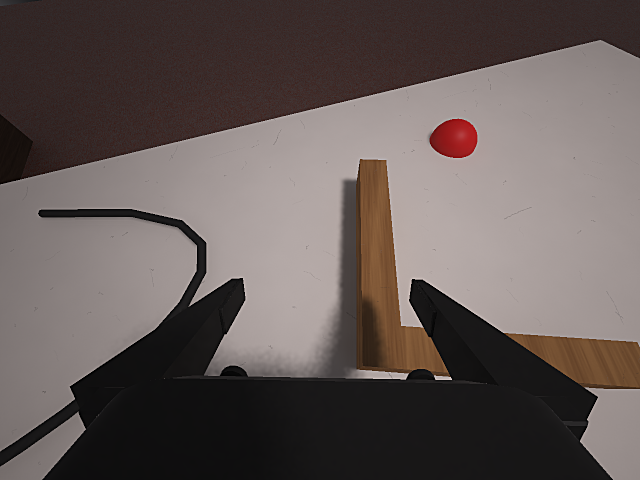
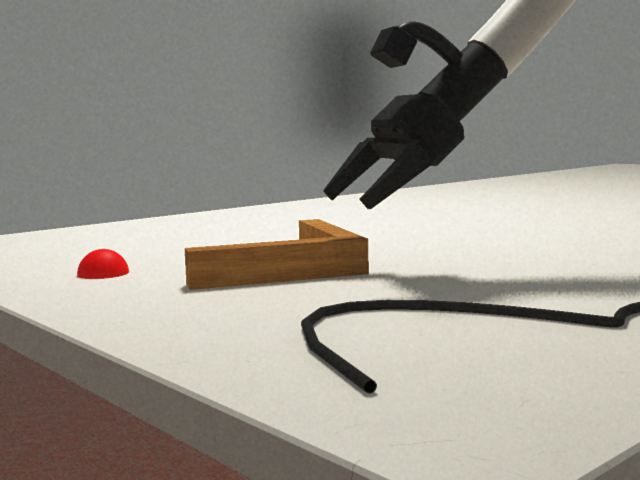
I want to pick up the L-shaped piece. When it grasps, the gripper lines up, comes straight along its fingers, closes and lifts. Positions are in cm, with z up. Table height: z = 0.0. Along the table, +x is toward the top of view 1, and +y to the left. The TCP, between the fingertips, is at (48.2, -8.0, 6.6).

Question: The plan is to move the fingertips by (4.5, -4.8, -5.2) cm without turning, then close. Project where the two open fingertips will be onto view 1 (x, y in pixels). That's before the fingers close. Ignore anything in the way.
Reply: (341, 251) and (445, 251)

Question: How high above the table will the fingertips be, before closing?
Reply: 1.4 cm

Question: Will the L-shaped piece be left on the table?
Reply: No.

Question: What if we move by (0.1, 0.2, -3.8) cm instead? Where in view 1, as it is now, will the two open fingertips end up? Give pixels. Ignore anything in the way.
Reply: (260, 309) and (386, 310)

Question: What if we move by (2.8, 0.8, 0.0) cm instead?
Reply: (237, 235) and (384, 235)

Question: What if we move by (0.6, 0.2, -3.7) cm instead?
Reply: (261, 299) and (386, 300)

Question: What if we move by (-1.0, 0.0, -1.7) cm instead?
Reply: (251, 320) and (403, 321)

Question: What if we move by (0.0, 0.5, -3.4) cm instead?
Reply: (253, 309) and (383, 310)
